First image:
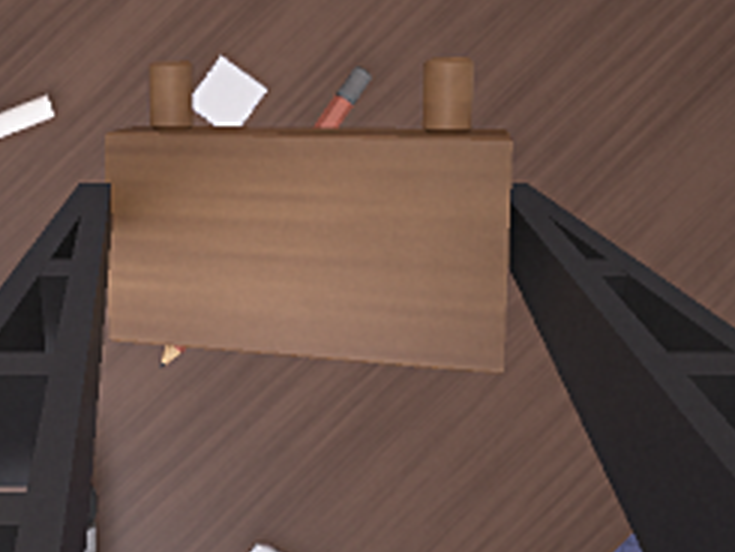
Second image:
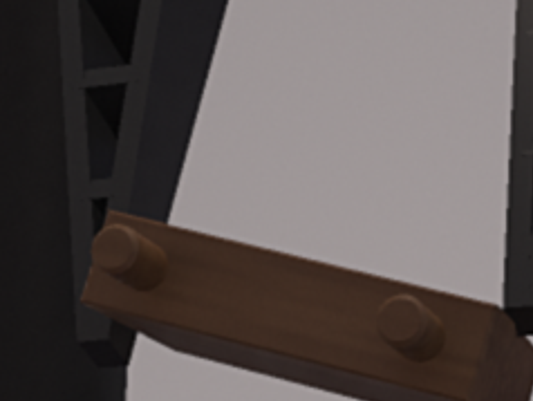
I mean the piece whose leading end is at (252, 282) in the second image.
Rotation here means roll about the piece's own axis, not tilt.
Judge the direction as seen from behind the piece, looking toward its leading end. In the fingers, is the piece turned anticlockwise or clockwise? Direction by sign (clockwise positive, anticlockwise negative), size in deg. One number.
-18
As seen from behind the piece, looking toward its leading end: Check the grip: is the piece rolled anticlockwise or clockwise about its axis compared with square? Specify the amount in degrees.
18 degrees anticlockwise
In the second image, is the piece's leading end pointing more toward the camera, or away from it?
toward
